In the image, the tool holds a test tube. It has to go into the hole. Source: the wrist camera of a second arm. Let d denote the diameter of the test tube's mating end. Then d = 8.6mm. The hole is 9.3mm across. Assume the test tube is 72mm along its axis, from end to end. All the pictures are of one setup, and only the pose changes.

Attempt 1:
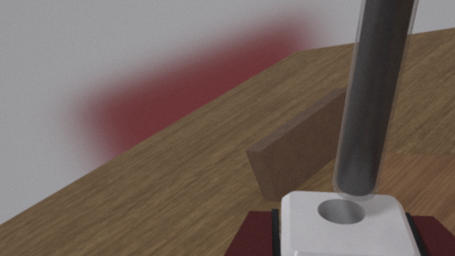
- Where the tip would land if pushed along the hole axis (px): (351, 211)
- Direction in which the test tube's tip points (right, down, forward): [-0.06, 0.86, 0.51]

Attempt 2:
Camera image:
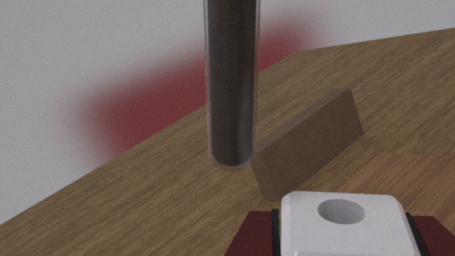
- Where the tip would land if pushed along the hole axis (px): (231, 209)
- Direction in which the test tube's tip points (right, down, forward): [-0.03, 0.79, 0.62]
